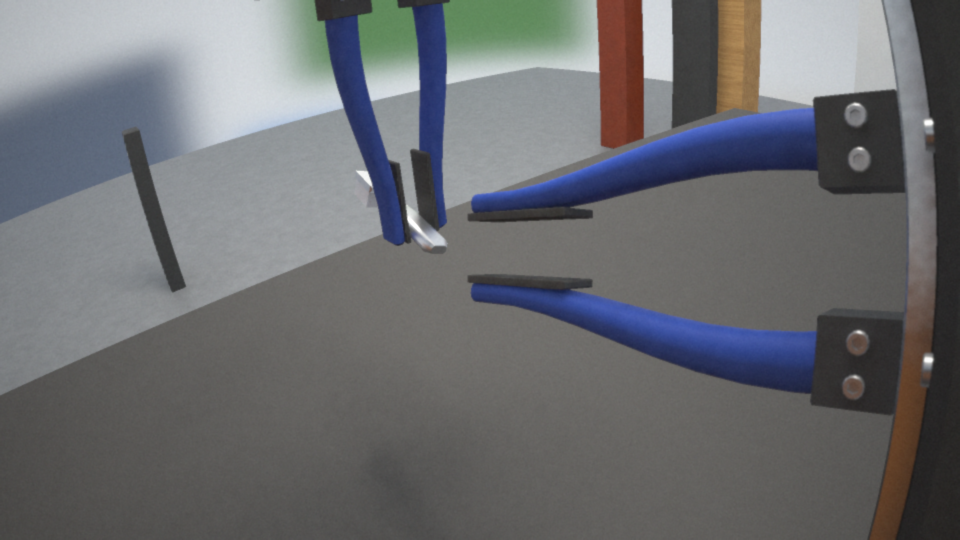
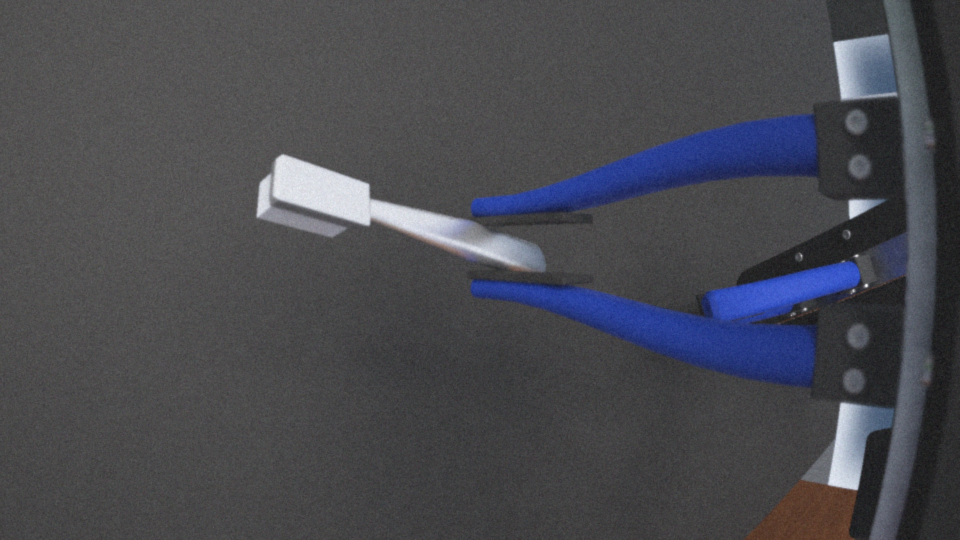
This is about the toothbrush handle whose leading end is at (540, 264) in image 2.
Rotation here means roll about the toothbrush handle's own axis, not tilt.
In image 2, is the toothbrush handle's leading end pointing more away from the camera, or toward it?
away

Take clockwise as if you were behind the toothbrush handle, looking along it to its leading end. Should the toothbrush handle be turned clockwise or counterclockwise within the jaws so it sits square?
clockwise
